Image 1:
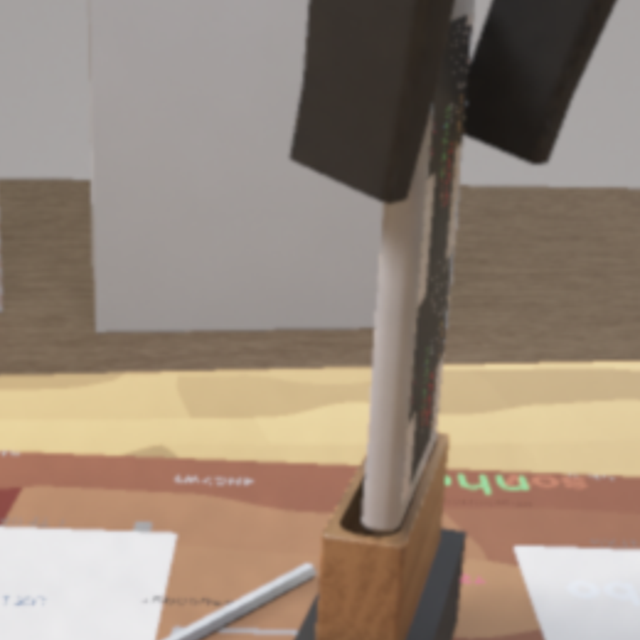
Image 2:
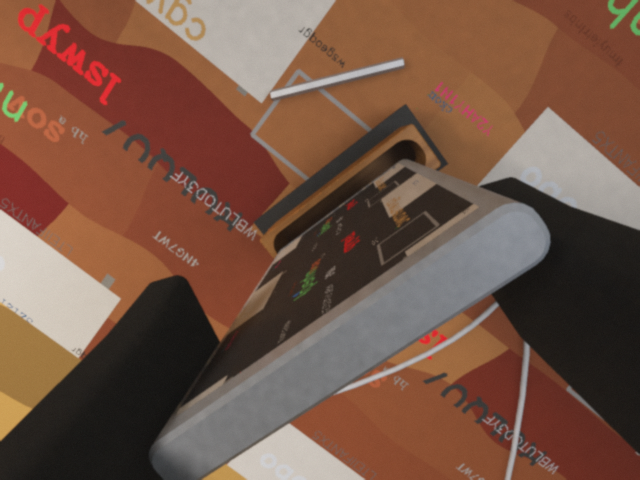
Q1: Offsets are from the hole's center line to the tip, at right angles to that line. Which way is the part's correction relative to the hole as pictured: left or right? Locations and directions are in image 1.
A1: Left
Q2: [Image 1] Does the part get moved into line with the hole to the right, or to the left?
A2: left
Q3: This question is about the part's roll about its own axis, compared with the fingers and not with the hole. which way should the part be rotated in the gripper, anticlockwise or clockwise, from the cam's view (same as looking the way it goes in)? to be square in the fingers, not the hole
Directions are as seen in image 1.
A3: clockwise
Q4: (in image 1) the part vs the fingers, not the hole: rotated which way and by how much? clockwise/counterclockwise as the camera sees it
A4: counterclockwise, 20.2°
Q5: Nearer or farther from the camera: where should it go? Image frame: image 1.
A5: farther
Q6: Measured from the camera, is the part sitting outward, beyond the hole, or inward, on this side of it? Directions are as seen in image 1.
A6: Inward
